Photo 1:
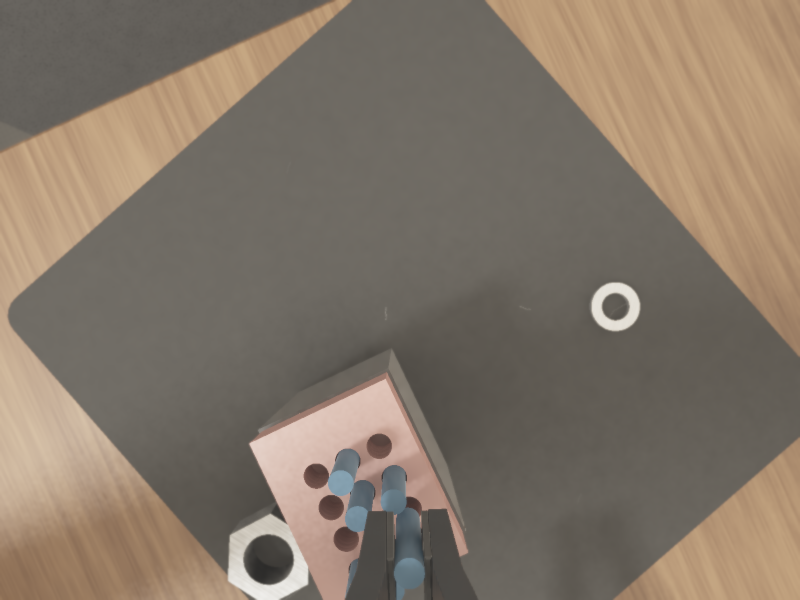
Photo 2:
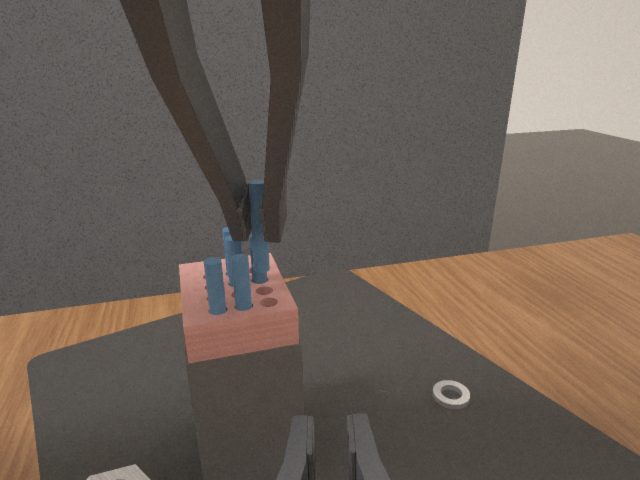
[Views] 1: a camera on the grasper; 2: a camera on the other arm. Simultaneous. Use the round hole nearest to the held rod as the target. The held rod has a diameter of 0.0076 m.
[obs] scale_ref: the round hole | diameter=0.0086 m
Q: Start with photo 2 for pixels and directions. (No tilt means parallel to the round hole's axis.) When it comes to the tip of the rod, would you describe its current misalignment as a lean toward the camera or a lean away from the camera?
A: Toward

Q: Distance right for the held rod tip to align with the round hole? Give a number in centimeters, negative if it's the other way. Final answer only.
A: 0.0

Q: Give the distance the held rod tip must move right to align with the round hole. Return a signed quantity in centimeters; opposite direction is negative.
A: 0.0

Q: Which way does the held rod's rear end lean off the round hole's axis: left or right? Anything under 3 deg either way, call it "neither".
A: neither

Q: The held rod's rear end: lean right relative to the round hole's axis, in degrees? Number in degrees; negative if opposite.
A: 0
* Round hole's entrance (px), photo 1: [409, 509]
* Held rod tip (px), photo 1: [407, 519]
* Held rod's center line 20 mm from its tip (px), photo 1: [408, 541]
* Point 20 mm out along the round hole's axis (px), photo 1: [410, 531]
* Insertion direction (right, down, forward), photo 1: [0.01, 0.00, 1.00]
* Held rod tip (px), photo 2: [261, 269]
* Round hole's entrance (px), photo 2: [264, 290]
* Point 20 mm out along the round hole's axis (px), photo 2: [261, 253]
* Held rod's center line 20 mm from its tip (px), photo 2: [259, 230]
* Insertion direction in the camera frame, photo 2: [0.01, 0.91, 0.41]
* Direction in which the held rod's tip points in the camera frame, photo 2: [0.01, 0.93, 0.37]
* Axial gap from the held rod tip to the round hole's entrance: 1.1 cm
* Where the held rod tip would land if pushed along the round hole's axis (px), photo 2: [263, 289]
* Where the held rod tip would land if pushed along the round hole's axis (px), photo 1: [407, 507]

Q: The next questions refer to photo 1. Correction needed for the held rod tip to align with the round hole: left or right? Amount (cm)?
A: Right, 0.1 cm

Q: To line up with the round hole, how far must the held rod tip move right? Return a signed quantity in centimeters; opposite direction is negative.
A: 0.1

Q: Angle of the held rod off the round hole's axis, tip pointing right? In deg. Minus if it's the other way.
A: 0
